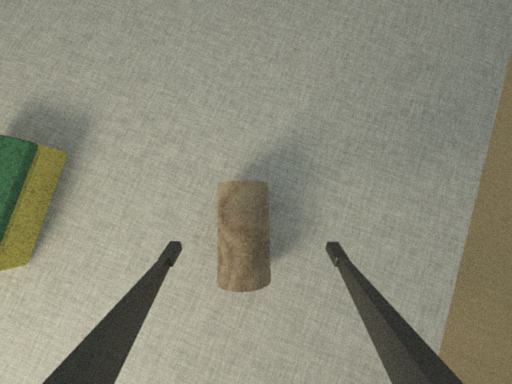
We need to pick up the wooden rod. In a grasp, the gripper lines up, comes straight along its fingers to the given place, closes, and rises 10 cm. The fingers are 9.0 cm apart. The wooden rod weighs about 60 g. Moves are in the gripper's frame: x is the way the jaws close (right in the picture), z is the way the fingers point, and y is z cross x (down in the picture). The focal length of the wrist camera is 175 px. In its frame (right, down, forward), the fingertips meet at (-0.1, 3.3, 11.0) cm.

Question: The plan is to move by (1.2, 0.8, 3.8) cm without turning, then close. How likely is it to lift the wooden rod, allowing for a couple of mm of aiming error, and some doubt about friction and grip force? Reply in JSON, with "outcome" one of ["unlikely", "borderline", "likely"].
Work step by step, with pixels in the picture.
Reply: Open fingertips: (215, 222) and (321, 222)
Their height above the table: 1.3 cm
Way in: clear.
The fingers overlap it by 3.4 cm from their tips.
Width at the pads: 4.0 cm
Once gripped, the pads press on it head-on.
Weight: about 60 g
Center of mass: (243, 230)
The pads can hold that.
Answer: {"outcome": "likely"}
